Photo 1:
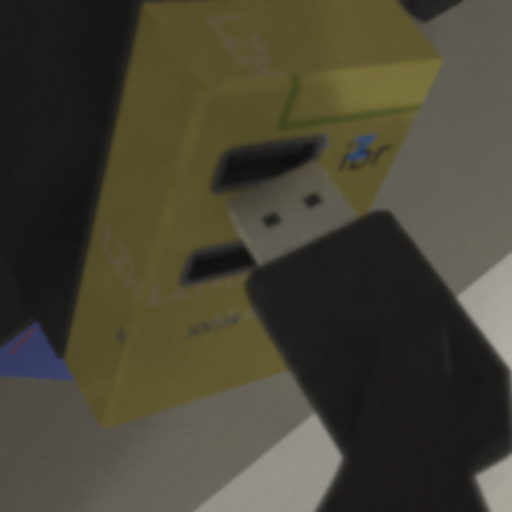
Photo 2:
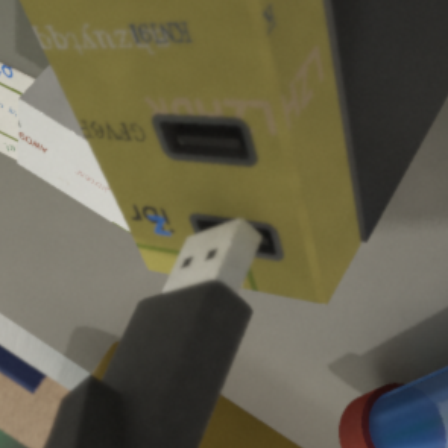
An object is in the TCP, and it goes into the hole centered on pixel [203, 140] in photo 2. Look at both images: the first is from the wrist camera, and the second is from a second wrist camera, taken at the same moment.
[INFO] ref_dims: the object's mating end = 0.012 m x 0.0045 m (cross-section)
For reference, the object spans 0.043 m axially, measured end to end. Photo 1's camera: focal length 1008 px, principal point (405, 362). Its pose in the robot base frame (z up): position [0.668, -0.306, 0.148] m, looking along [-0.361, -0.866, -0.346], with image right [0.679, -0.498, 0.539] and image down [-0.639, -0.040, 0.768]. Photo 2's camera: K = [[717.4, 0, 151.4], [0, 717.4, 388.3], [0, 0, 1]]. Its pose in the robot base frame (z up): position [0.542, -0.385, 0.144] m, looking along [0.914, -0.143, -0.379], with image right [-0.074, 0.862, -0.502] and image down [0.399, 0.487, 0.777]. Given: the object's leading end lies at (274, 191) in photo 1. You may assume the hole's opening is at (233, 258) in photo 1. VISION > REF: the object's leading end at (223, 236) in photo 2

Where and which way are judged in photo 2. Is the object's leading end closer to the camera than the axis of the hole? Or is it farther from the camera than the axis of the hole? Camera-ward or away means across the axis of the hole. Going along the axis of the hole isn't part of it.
Farther

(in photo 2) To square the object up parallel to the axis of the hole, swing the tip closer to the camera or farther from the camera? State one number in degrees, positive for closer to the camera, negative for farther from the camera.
-1

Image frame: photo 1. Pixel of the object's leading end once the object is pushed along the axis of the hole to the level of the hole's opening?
(264, 177)

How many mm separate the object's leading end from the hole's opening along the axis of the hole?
2 mm

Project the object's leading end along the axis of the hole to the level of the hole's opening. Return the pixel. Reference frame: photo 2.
(231, 225)

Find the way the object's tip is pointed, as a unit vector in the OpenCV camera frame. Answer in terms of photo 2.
[0.38, -0.86, 0.35]

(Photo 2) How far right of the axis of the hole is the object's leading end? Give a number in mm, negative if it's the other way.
10

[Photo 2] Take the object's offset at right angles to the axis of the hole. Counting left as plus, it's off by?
-10 mm

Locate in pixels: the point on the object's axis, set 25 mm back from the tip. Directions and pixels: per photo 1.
(375, 340)

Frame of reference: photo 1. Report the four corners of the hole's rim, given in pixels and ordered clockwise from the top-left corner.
(194, 255), (278, 236), (268, 261), (185, 281)

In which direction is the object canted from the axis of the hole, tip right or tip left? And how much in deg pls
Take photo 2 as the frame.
Left, 9 degrees

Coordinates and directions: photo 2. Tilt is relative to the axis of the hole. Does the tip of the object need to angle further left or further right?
Further right

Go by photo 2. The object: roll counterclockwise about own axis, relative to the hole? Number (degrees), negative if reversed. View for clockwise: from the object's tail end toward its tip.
26

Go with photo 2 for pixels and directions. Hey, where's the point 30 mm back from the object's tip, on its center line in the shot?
(143, 418)

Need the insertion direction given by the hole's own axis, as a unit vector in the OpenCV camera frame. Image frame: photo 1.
[-0.54, -0.77, 0.35]

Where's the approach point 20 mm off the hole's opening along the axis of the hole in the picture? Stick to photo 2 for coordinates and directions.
(123, 248)

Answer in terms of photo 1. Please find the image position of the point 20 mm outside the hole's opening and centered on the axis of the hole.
(310, 377)

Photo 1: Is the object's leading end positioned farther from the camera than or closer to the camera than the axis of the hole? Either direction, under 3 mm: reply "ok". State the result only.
Closer

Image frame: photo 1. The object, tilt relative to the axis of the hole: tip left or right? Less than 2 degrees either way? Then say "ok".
ok

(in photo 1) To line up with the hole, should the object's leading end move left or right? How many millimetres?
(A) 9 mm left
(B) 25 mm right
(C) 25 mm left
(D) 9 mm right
A

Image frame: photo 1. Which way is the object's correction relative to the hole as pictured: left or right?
Left
